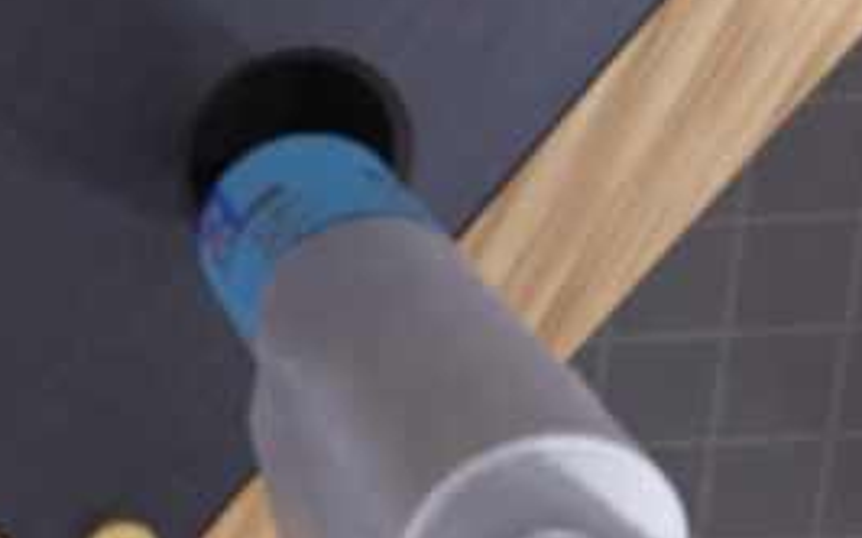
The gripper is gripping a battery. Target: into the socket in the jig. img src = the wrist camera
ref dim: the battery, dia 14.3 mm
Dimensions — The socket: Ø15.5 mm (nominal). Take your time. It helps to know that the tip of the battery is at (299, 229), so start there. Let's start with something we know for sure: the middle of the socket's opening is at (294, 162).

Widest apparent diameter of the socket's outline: 216 px
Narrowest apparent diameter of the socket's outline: 191 px
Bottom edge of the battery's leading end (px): (286, 321)
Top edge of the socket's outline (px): (307, 61)
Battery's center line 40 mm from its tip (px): (480, 477)
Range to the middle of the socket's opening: 17.3 cm
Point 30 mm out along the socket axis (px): (415, 293)
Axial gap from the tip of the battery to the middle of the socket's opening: 9.1 mm
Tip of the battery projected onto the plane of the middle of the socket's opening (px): (269, 193)
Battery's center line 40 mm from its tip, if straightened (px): (484, 448)
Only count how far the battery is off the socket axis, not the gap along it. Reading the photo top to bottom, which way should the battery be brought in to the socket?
Toward the top
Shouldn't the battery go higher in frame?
Yes
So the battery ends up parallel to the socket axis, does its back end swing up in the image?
Yes
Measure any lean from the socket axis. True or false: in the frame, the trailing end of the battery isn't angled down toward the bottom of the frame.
False
